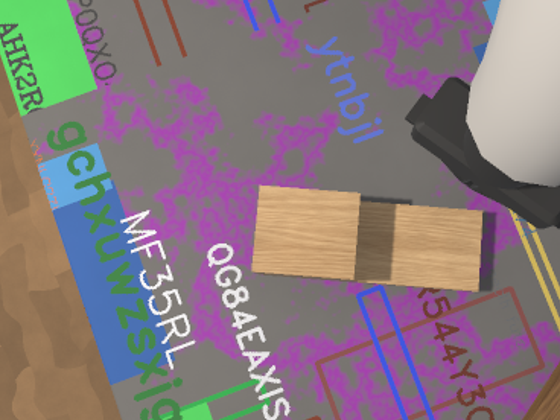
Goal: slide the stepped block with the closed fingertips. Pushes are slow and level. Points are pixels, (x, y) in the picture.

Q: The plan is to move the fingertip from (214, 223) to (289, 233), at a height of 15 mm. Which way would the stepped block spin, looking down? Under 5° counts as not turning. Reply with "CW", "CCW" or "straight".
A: straight
